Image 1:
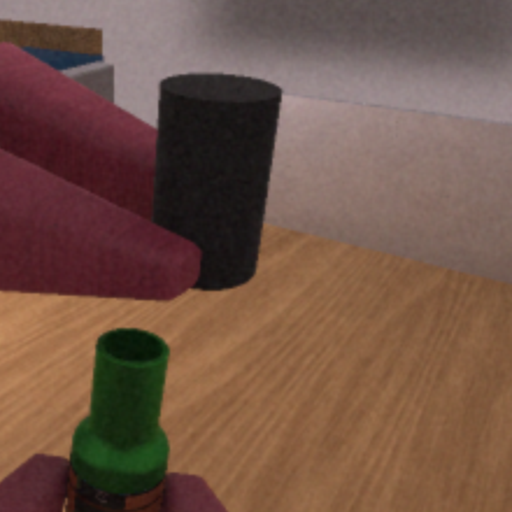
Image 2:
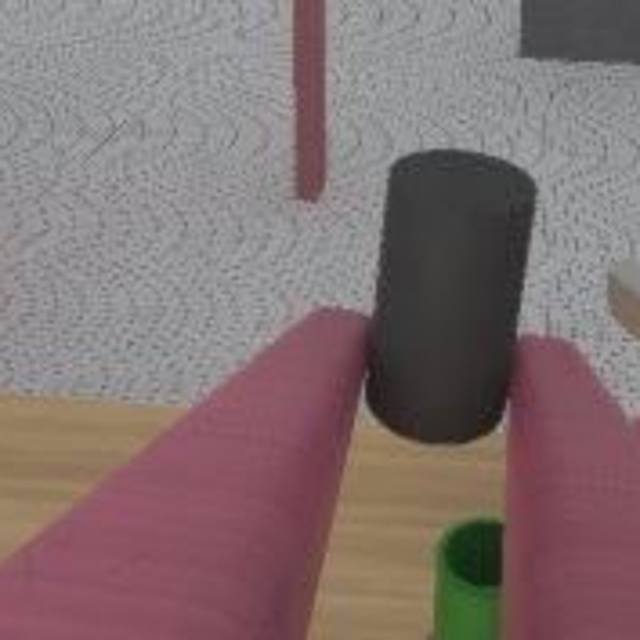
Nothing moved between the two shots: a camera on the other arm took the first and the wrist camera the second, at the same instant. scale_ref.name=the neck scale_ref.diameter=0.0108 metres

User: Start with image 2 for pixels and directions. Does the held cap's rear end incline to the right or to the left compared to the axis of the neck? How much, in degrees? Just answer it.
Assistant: 6° right
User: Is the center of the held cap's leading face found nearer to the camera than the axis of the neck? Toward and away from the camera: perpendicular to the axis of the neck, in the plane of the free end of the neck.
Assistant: No
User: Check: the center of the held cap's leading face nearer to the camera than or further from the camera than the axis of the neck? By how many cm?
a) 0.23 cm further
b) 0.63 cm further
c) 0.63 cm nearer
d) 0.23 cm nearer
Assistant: b
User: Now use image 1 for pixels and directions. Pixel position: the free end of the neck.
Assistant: [133, 345]
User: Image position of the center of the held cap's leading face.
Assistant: [202, 264]
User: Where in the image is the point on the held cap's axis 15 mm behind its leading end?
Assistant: [212, 162]
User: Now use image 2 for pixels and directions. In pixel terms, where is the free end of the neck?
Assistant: [488, 553]
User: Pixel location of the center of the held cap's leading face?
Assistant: [435, 399]
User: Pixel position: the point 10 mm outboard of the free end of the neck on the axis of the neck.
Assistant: [490, 466]
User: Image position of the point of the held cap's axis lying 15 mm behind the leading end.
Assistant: [451, 270]
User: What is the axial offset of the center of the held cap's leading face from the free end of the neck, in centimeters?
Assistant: 1.30
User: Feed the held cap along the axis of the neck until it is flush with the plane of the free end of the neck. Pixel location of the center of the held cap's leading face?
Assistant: [433, 507]
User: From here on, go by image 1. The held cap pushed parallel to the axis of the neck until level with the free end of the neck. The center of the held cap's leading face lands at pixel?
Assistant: [189, 344]
